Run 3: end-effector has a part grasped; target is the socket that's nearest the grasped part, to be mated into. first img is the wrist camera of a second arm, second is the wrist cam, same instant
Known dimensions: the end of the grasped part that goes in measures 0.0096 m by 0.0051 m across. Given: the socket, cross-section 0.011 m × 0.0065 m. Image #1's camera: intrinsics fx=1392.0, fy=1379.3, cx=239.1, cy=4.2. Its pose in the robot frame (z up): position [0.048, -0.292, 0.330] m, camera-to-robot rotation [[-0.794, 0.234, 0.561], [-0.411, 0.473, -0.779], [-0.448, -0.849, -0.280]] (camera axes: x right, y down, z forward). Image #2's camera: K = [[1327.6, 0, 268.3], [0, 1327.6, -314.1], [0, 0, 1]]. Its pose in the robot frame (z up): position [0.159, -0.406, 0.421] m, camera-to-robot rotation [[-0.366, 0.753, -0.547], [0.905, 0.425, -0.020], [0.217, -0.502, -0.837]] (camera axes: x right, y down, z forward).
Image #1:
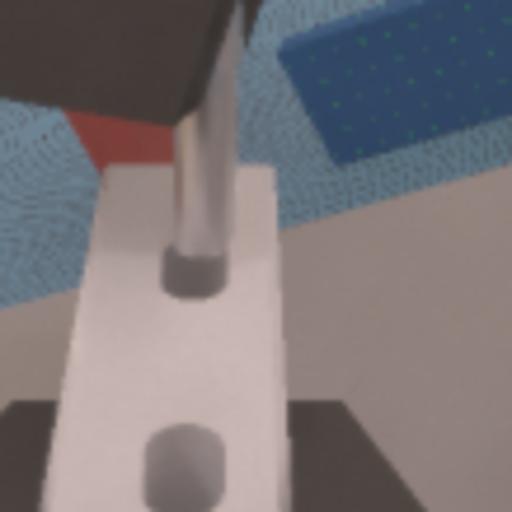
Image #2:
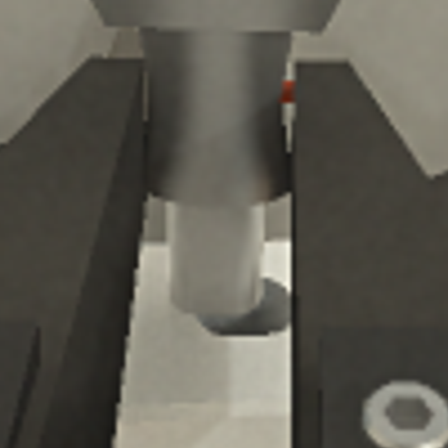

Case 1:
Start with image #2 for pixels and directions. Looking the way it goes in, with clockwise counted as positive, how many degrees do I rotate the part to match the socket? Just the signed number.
-11.4
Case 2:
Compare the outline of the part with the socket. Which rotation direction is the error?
Clockwise
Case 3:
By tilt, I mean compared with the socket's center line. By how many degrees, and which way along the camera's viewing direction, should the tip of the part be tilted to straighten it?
4.3° toward the camera
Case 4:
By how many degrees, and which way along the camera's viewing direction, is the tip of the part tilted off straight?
4.3° away from the camera
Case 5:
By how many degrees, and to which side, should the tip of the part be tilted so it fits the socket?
10.7° to the left
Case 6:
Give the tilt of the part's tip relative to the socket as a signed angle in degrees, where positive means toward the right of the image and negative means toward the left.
+10.7°
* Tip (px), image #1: x=204, y=241
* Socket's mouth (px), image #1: x=194, y=268
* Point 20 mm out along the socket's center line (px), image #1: x=191, y=84
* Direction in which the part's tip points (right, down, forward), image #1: [-0.02, 0.98, 0.19]
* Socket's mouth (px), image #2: x=244, y=306
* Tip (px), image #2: x=215, y=293
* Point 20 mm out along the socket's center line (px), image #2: x=288, y=183
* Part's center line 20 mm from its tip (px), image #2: x=215, y=169
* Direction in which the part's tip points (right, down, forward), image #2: [-0.02, 0.84, 0.54]
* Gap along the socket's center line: 0.0010 m
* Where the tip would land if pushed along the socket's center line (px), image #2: x=213, y=299
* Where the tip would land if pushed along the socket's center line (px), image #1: x=205, y=250
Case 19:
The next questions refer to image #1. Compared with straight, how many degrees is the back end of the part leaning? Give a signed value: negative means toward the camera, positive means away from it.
+11.4°
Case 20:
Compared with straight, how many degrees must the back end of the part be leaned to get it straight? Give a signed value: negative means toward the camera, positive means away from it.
-11.4°
